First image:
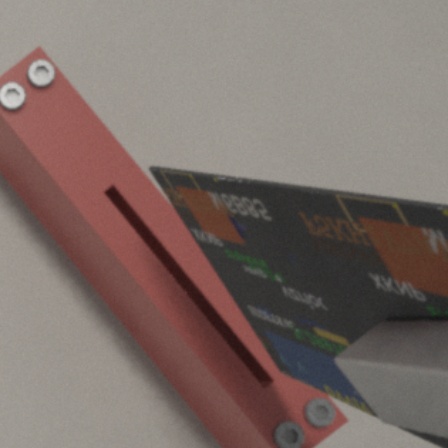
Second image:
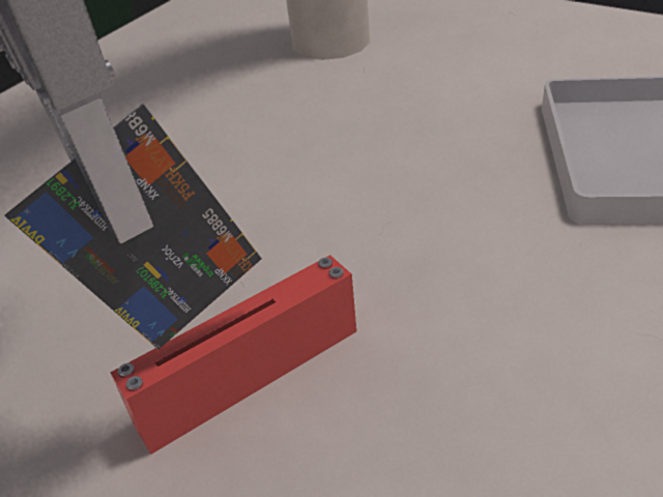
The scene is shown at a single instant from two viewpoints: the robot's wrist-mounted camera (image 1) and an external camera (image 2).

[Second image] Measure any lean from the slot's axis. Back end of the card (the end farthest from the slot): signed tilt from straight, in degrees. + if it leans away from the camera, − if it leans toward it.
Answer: -4.5°
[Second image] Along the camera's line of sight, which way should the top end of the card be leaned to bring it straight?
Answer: Away from the camera
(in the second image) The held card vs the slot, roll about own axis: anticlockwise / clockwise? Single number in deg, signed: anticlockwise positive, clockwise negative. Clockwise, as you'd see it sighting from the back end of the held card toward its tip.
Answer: 0.0
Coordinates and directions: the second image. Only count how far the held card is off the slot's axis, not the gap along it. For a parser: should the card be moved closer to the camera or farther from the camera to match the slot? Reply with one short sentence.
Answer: It should be moved farther from the camera.
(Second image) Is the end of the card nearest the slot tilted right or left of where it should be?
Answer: right
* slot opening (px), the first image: (188, 285)
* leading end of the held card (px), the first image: (217, 272)
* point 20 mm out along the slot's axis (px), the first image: (218, 275)
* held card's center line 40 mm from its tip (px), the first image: (341, 312)
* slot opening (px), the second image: (217, 331)
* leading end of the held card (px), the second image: (210, 303)
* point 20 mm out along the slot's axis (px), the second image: (207, 297)
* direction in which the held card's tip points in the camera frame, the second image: [0.36, 0.58, 0.73]
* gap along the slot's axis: 17 mm
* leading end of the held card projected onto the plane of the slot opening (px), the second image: (218, 332)
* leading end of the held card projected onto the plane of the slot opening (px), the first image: (192, 281)
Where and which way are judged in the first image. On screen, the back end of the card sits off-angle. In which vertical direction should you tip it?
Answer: Up
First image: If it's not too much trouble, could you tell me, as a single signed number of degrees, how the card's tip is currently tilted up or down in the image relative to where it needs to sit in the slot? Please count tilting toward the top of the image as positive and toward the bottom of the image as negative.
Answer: +18.9°
